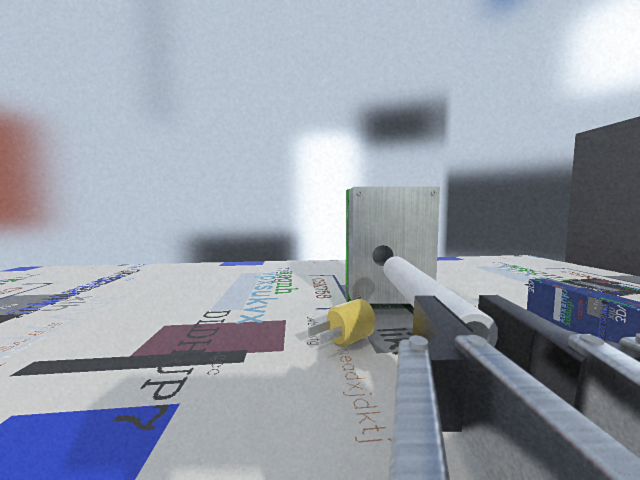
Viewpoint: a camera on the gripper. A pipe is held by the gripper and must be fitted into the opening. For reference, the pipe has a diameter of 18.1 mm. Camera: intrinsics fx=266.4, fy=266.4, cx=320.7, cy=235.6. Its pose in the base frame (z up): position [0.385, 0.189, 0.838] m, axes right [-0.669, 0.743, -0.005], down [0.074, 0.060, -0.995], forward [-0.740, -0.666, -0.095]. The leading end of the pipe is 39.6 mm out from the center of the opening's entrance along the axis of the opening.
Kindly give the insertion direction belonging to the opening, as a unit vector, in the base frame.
[-0.74, -0.68, 0.00]

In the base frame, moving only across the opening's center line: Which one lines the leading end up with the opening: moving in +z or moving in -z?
+z

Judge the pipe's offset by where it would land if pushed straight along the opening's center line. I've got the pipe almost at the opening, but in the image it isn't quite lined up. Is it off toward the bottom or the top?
bottom

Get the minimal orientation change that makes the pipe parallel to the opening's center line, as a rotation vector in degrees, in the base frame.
[1, -1, 1]

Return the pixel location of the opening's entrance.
(382, 255)

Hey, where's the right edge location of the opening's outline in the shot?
(393, 255)

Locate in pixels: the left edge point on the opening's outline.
(372, 255)

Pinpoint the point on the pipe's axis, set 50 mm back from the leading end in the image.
(420, 289)

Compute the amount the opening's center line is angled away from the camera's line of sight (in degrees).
17°

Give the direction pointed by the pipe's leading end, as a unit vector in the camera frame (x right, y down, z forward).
[0.01, -0.12, 0.99]

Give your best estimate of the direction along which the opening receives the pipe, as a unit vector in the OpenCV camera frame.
[-0.01, -0.09, 1.00]

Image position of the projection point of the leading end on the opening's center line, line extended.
(395, 264)

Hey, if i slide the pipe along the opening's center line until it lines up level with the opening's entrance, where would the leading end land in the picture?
(382, 258)

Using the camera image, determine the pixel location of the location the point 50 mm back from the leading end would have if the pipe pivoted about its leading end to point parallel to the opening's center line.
(421, 288)

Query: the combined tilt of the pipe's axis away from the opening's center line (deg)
2°
